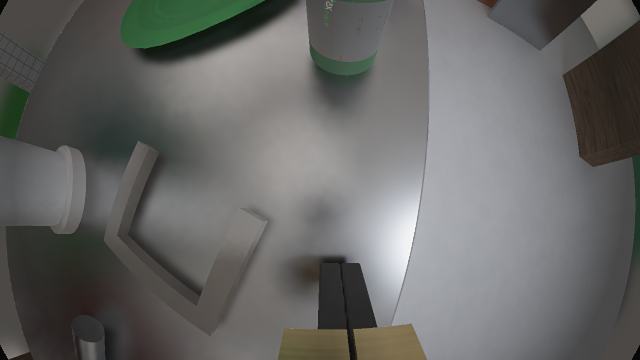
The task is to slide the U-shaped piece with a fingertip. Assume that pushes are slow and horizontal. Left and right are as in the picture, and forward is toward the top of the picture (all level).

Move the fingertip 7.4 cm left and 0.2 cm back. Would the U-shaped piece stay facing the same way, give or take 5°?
Yes.
